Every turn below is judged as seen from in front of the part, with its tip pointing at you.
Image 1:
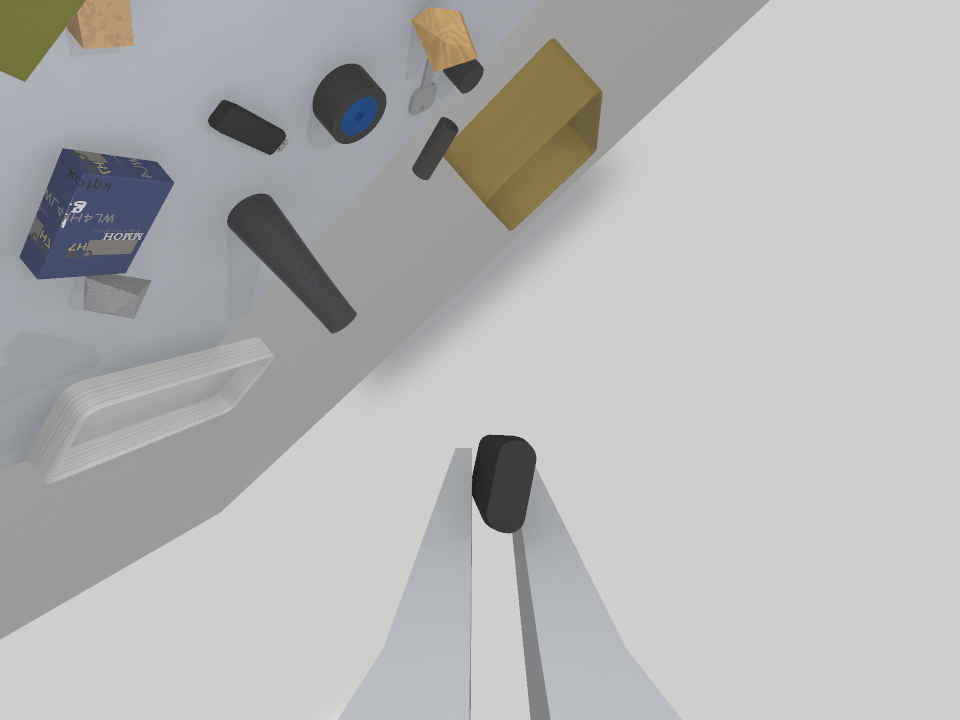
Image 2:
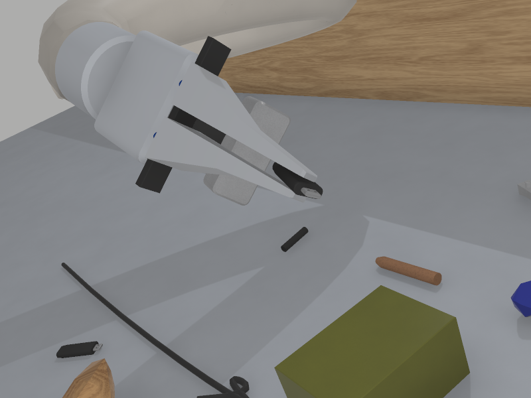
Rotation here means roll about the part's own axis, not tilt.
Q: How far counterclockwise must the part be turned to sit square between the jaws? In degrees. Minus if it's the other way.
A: -12
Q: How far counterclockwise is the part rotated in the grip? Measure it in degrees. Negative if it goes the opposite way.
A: 12
